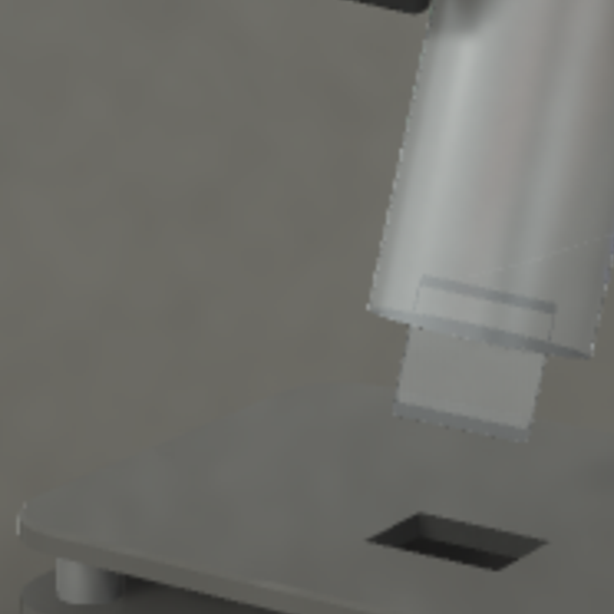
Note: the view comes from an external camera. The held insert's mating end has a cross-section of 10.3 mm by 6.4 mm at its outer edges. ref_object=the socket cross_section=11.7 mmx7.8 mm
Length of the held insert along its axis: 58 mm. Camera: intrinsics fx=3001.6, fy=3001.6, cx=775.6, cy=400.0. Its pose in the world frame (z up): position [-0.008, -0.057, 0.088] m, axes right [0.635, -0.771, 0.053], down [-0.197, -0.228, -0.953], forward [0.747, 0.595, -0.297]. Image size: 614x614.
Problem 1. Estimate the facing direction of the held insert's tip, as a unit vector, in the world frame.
[-0.22, 0.04, -0.97]
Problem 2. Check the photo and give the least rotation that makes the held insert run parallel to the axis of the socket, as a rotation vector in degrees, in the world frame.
[-2, -13, 0]
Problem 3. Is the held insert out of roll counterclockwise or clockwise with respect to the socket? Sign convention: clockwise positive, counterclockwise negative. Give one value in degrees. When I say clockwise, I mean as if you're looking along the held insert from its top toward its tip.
-28.2
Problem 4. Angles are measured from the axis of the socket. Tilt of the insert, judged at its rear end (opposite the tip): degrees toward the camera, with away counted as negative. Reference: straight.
-7.7°
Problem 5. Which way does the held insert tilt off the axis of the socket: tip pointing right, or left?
Left
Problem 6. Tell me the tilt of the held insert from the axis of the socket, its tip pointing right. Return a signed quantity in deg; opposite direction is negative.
-10.7
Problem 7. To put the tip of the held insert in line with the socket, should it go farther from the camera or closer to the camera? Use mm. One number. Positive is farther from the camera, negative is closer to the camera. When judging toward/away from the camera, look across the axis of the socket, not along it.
-0.3
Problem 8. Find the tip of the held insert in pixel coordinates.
(460,422)
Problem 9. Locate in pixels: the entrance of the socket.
(457,541)
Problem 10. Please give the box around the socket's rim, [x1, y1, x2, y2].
[363, 512, 550, 571]
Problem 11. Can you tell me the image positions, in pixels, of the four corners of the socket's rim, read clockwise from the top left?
(363,541), (419,512), (550,541), (497,571)
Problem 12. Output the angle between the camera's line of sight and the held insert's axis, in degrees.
79.9
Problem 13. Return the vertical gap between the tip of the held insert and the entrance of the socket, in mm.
9.4
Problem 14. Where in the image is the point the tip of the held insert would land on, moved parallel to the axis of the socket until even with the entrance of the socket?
(457,540)
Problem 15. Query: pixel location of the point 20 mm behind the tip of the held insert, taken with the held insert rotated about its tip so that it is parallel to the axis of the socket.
(466,161)
